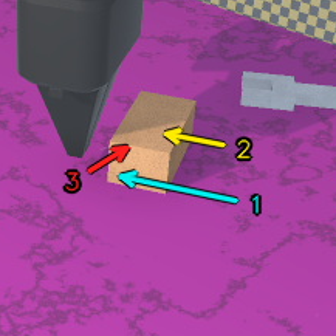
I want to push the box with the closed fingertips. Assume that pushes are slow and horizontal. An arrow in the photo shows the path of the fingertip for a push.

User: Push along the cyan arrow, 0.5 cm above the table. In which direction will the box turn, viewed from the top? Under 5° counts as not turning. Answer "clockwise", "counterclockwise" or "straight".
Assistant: clockwise
